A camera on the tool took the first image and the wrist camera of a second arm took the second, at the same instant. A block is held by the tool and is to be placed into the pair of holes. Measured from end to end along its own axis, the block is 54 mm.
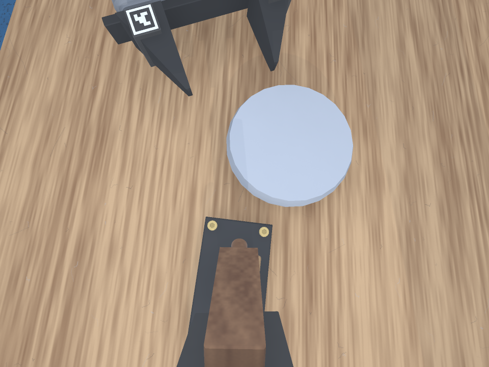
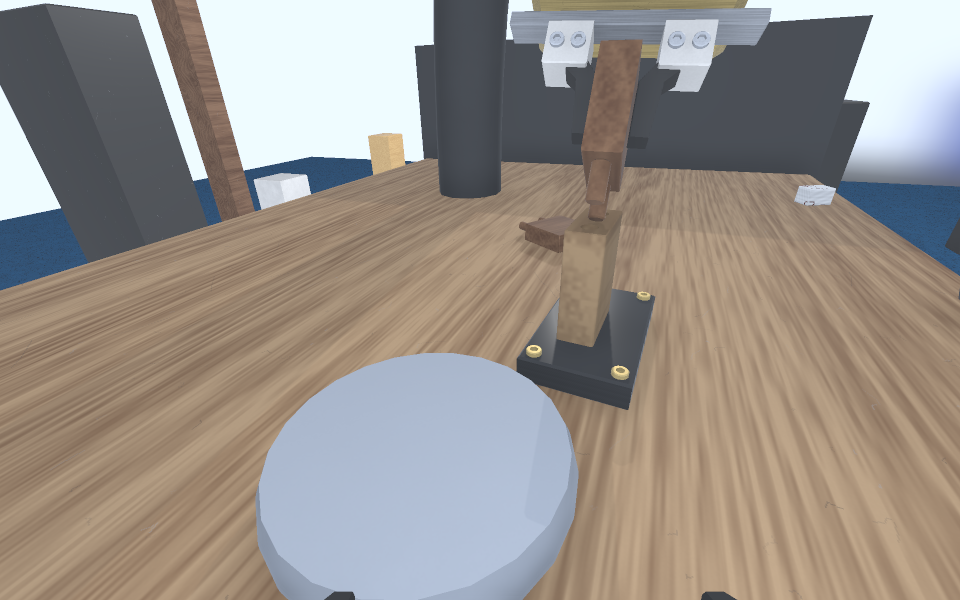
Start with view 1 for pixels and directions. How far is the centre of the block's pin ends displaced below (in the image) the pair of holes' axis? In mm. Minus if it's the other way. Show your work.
Leading end at [239, 265], pair of holes at [239, 295]
Gap along the axis ≈ 7.2 mm
Pushed straight in, it lands at [238, 263]
Its miss has a component of 31.7 px toward the top of the picture
Scale that way ≈ 2.31 px/mm
Offset = 31.7 / 2.31 = 13.7 mm
Answer: -13.7

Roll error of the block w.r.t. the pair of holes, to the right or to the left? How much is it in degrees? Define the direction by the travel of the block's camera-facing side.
Left, 6°

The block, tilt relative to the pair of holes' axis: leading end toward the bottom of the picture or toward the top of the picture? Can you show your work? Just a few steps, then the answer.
Leading end at [239, 265]
30 mm back along its center line: [236, 322]
If it were straight, that would be at [240, 272]
The difference has a component of 52.9 px toward the bottom of the picture
At about 3.31 px/mm, that's 52.9 / 3.31 = 16.0 mm
Its back end leans asin(16.0 / 30) = 32° that way, so its leading end points toward the top of the picture
Answer: Up

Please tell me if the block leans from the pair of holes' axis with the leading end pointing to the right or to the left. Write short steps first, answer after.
Leading end at [239, 265]
30 mm back along its center line: [236, 322]
If it were straight, that would be at [240, 272]
The difference has a component of 2.9 px to the left
At about 3.08 px/mm, that's 2.9 / 3.08 = 0.9 mm
Its back end leans asin(0.9 / 30) = 2° that way, so its leading end points to the right
Answer: Right

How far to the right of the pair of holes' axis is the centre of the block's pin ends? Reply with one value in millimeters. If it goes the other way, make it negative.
-0.5

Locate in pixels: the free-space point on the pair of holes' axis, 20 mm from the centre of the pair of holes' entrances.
[240, 306]

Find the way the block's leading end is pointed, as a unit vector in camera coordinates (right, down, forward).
[0.00, -0.33, 0.95]

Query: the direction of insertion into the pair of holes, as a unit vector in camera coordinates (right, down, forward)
[-0.03, 0.23, 0.97]

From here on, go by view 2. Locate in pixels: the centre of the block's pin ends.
[595, 211]

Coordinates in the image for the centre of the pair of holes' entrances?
[595, 219]

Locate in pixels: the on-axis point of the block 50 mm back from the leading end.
[618, 83]

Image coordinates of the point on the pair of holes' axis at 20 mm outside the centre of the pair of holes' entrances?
[601, 169]

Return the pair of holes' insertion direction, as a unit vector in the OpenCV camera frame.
[0.02, 0.89, 0.46]

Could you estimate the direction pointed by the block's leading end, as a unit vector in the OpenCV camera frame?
[-0.19, 0.98, -0.04]

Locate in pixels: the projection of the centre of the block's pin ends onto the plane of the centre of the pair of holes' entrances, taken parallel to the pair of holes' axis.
[593, 230]
